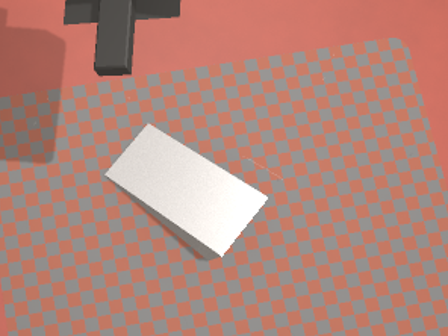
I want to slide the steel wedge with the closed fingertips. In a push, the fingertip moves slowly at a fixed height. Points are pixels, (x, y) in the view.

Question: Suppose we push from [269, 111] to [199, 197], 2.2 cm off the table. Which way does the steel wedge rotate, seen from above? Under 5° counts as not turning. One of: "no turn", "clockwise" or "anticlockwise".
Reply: no turn
